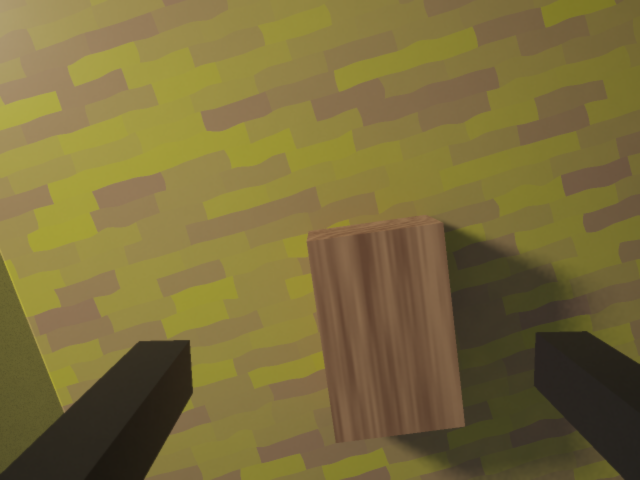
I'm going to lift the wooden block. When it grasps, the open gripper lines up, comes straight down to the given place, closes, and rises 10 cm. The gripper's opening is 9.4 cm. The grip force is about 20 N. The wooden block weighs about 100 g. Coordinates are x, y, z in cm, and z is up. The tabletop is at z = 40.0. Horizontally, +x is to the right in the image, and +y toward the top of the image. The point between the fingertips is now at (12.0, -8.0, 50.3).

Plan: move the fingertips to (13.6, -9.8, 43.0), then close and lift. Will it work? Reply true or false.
true

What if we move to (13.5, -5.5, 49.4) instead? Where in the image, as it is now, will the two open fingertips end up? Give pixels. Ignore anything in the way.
(250, 269) and (575, 262)

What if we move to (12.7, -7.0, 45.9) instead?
(241, 291) and (502, 285)

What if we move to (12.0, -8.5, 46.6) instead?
(219, 338) and (488, 332)

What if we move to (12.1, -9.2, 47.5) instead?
(217, 365) and (498, 359)
